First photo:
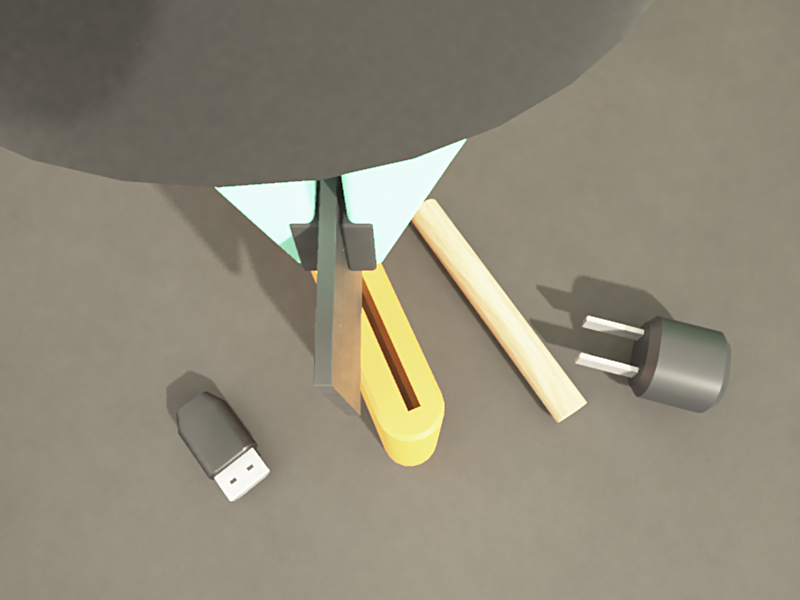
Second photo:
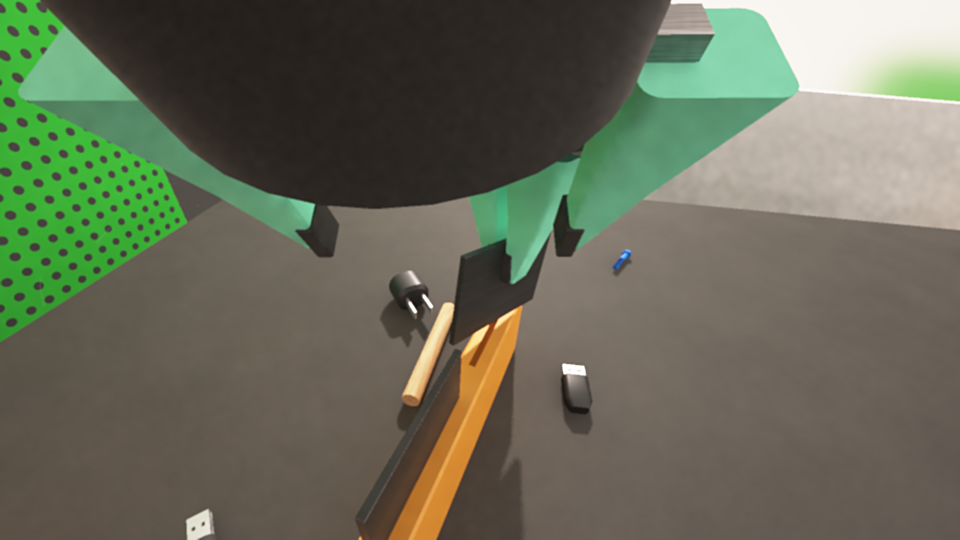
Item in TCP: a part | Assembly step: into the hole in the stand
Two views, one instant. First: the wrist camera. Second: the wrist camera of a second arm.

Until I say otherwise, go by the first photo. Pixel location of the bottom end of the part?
[356, 281]
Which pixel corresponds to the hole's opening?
[362, 290]
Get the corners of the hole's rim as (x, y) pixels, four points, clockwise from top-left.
[310, 188], [322, 184], [421, 406], [408, 412]
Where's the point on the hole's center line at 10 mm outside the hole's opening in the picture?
[359, 275]
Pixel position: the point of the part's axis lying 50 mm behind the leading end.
[329, 199]
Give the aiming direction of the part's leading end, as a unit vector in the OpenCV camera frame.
[0.03, 0.27, 0.96]
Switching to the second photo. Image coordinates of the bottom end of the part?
[495, 318]
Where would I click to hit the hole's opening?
[493, 322]
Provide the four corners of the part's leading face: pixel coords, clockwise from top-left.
[448, 343], [528, 296], [532, 299], [453, 346]
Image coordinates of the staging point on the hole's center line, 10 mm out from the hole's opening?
[495, 310]
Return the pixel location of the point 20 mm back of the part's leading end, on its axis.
[501, 290]
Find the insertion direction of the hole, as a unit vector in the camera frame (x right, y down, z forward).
[-0.06, 0.81, 0.59]
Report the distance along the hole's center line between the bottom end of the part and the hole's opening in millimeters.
4.5 mm
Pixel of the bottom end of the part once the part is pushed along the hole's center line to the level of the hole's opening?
[494, 324]
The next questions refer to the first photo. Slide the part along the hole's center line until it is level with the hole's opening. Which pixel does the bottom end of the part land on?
[357, 287]
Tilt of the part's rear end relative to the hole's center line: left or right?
left
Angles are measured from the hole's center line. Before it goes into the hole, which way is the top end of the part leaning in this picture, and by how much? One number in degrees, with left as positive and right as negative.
2°
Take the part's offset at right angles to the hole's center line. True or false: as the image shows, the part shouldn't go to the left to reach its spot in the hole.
True
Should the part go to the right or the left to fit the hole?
It should go to the right.
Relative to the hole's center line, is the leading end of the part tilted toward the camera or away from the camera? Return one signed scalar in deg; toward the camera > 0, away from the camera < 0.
-5
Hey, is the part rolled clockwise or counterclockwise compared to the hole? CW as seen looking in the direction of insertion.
clockwise
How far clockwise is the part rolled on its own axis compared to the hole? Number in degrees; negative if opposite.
23
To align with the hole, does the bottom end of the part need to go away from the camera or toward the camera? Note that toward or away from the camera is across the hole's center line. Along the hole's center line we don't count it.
toward
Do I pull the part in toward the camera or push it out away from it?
Pull it in toward the camera, 0.9 mm.
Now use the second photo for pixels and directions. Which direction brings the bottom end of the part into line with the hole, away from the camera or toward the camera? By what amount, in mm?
away, 1.3 mm
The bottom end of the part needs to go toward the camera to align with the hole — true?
no
